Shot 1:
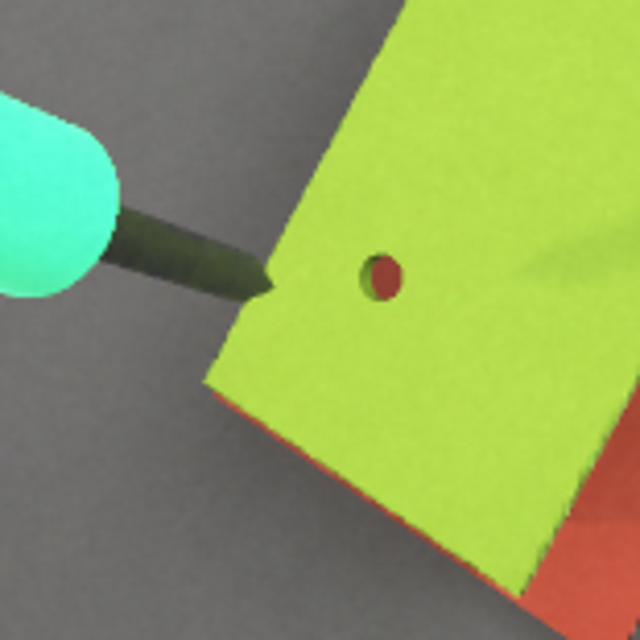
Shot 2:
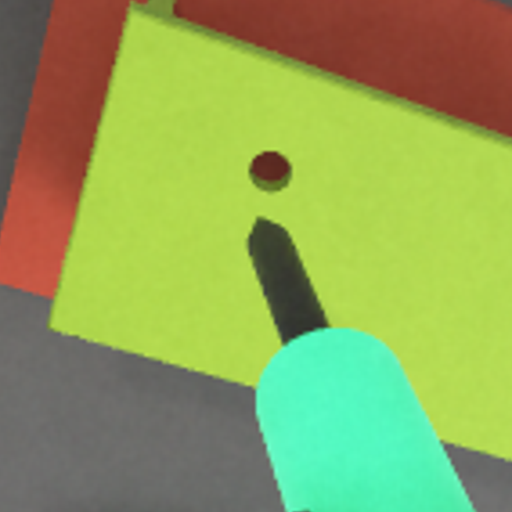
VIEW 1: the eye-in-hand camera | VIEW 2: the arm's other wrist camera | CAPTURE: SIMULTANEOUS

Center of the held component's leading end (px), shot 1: (271, 287)
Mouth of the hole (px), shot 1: (380, 277)
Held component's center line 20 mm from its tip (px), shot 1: (170, 253)
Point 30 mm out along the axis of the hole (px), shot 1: (256, 278)
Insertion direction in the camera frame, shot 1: [0.32, 0.14, 0.94]
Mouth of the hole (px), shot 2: (270, 172)
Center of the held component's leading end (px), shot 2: (259, 219)
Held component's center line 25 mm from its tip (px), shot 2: (300, 321)
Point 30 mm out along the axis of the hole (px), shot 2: (274, 281)
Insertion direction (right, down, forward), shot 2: [-0.12, -0.58, 0.80]
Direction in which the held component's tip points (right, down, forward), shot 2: [-0.26, -0.56, 0.79]
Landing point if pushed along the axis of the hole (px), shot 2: (258, 149)
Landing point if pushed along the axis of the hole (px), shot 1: (355, 286)

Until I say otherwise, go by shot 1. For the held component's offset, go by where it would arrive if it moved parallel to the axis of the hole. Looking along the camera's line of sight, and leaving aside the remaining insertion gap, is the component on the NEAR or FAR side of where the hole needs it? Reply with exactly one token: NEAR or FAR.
FAR

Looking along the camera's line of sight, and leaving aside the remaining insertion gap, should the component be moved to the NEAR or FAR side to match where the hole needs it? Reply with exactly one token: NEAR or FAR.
NEAR
